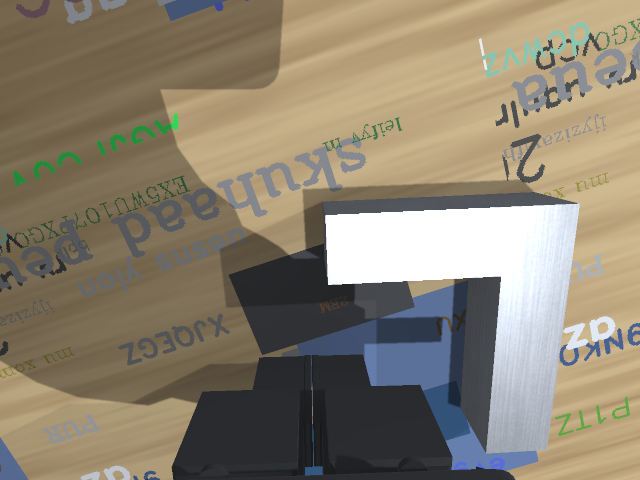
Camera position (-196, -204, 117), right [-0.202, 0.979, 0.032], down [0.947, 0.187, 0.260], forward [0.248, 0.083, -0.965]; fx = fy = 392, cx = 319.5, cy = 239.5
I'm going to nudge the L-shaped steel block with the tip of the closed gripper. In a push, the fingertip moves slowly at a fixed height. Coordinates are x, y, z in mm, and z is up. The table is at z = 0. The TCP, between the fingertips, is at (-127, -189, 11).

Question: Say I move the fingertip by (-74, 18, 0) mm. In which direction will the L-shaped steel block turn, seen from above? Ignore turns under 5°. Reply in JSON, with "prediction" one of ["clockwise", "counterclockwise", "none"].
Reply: {"prediction": "clockwise"}

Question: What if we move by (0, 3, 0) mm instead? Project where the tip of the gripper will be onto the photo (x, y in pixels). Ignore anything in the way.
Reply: (320, 375)

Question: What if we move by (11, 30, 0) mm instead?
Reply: (396, 418)
